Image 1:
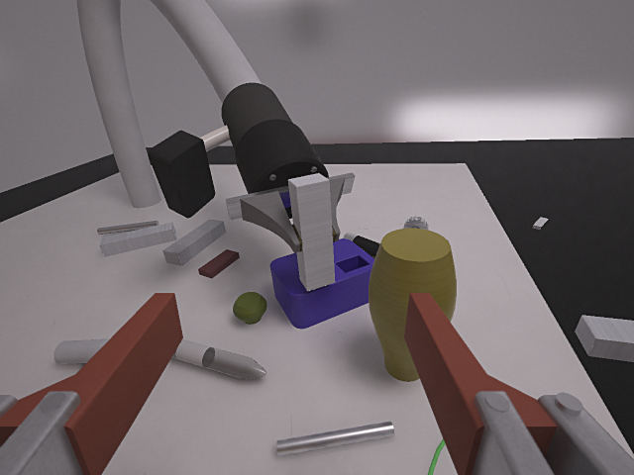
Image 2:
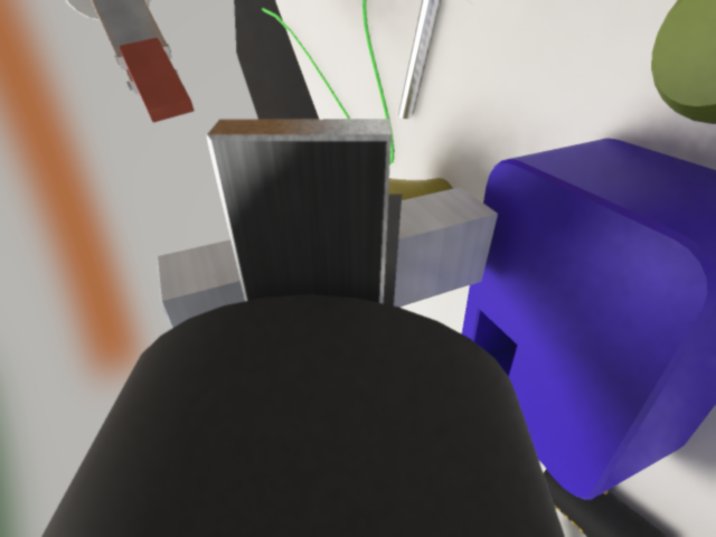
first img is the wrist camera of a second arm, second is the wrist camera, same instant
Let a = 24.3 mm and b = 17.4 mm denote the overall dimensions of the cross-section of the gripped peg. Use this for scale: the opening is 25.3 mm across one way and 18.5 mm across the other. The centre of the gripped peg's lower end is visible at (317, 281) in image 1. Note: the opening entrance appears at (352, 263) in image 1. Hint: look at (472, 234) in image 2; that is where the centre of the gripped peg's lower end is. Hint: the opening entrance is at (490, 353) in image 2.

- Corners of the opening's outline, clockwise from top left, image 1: (335, 262), (358, 254), (369, 263), (345, 272)
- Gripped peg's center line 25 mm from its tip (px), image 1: (315, 256)
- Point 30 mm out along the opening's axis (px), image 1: (351, 234)
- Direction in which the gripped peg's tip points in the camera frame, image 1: [0.07, 0.87, 0.48]
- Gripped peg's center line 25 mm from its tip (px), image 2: (400, 253)
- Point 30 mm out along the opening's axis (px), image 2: (414, 382)
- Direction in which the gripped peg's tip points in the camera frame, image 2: [0.92, -0.25, 0.30]
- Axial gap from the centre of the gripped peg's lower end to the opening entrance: 4 mm
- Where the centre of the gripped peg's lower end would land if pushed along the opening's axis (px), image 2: (483, 231)
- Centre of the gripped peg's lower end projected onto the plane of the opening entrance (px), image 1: (317, 285)
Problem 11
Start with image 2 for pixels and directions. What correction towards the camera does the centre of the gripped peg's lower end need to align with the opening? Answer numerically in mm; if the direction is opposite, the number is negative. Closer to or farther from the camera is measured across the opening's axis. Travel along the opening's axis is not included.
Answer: -21
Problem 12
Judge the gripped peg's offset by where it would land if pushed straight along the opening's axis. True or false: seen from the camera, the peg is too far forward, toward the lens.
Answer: True
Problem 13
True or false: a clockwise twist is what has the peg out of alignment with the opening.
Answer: True
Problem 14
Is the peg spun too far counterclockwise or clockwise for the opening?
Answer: Clockwise
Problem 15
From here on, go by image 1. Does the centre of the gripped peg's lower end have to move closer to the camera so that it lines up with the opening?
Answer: No
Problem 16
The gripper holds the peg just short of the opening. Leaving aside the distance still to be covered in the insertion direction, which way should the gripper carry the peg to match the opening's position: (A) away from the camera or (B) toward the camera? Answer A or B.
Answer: A
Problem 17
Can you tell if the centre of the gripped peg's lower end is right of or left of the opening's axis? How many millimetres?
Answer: 31 mm left
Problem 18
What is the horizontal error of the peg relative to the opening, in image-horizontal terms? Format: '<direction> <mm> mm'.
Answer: left 31 mm
